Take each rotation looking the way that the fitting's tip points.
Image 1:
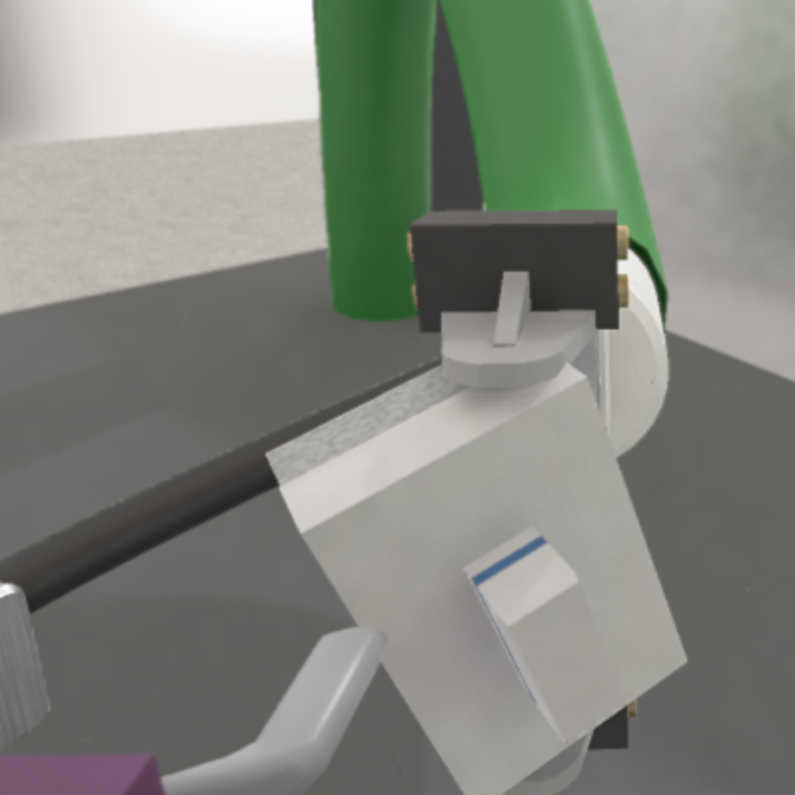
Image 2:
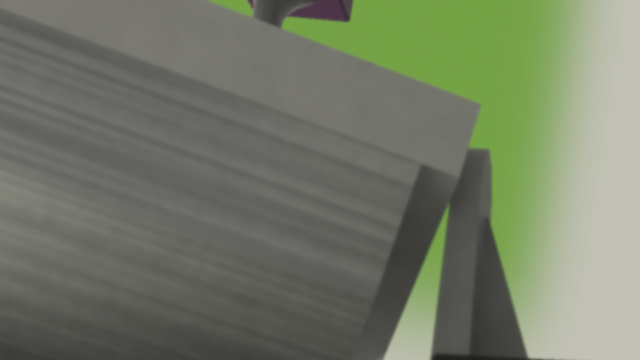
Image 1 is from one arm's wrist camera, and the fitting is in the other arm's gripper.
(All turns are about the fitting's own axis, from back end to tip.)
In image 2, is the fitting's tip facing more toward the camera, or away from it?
away
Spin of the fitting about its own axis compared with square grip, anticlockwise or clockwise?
clockwise
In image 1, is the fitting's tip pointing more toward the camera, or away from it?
toward
